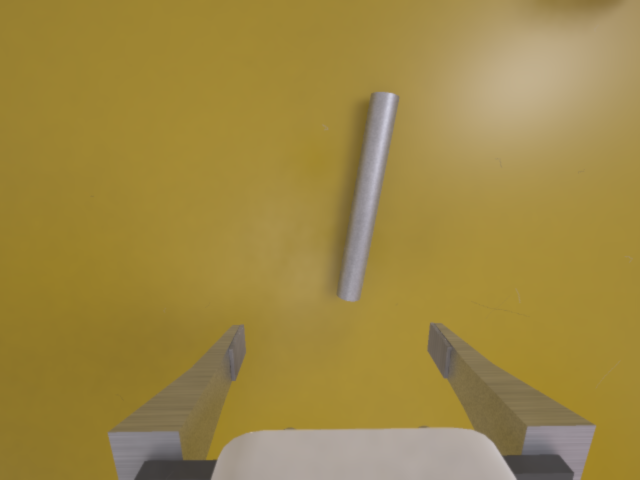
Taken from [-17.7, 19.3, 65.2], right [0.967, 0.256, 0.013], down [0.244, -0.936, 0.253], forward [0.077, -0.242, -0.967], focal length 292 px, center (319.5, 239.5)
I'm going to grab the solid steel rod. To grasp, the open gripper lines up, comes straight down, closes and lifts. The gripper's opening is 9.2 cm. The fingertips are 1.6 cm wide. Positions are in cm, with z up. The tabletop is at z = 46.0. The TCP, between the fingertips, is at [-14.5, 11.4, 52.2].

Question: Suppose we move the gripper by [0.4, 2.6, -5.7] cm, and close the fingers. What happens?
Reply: It's held firmly, and lifts cleanly.

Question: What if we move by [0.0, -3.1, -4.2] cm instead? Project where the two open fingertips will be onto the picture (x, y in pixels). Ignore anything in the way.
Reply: [251, 341] and [388, 340]

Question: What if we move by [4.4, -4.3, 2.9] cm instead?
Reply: [308, 477] and [510, 474]

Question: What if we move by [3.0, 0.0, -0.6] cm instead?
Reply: [303, 344] and [477, 342]

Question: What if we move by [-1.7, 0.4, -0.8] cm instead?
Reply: [217, 314] and [394, 313]
